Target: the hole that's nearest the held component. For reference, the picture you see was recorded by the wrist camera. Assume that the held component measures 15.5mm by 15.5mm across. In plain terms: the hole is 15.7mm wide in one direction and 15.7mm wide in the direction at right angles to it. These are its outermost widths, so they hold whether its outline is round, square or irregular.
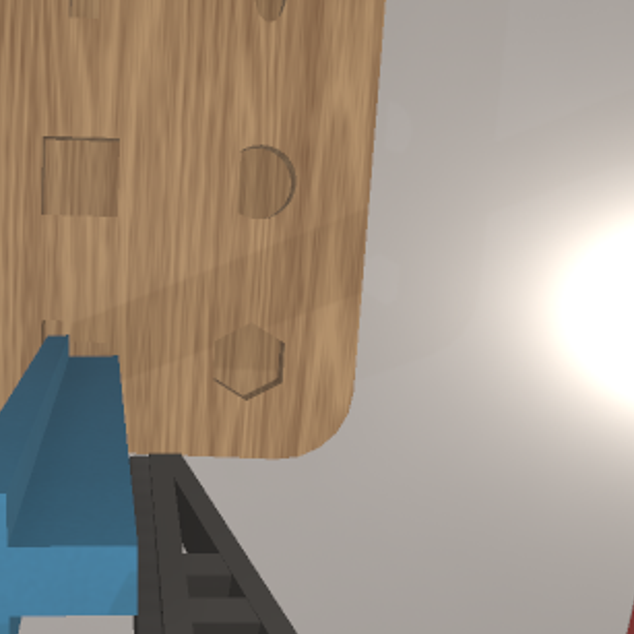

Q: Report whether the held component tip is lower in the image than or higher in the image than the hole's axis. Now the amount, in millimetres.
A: 2.4 mm lower

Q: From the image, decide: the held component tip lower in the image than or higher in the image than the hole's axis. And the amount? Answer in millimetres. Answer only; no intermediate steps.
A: 2.4 mm lower

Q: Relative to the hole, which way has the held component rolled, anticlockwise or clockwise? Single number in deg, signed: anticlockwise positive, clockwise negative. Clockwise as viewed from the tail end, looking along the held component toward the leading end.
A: 2

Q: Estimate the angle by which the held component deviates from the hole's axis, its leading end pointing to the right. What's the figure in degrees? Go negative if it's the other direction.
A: -3

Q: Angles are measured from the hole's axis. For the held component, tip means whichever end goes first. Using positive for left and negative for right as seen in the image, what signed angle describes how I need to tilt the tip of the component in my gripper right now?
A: -3°

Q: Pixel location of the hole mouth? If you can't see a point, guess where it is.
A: (75,355)

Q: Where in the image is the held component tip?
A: (83,369)

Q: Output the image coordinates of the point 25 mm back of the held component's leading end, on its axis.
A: (79,395)

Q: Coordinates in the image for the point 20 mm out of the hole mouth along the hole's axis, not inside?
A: (66,372)

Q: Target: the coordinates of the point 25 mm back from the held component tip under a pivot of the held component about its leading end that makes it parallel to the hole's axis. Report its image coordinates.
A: (72,394)

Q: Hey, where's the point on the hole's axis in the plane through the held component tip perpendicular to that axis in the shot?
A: (73,358)

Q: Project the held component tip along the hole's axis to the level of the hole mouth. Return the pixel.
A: (85,366)
